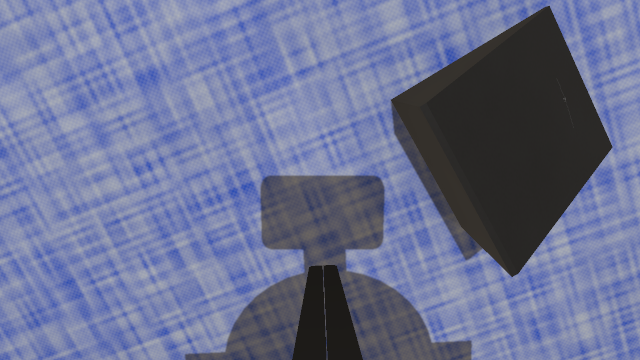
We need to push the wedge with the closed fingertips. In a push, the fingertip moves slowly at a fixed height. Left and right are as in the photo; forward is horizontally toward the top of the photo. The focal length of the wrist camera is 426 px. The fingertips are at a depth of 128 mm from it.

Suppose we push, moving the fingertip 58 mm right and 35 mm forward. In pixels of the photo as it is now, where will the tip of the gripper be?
(525, 156)

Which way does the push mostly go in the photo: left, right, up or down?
right

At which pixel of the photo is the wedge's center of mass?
(495, 141)

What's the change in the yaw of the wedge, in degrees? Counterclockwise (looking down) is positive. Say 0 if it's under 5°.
0

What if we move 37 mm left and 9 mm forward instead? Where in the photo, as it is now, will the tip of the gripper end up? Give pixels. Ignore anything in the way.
(198, 243)

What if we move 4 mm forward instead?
(323, 258)

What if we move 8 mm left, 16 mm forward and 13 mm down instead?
(296, 207)
